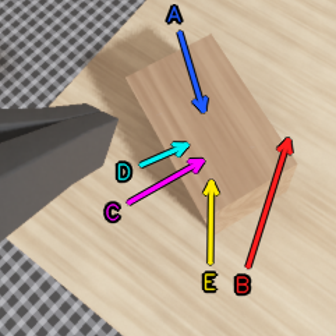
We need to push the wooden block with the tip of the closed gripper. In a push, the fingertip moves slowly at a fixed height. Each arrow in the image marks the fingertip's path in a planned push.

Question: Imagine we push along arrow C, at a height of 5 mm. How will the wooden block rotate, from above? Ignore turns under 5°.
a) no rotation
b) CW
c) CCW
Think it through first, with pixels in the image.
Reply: The push goes from (129, 202) to (202, 160).
In the image, it goes mostly right.
The center of mass is at (212, 139). Projected to the push's height, it's at (215, 153).
The push's line passes through the center of mass.
Pushing right, through the center of mass, slides it with almost no turn.
Answer: a
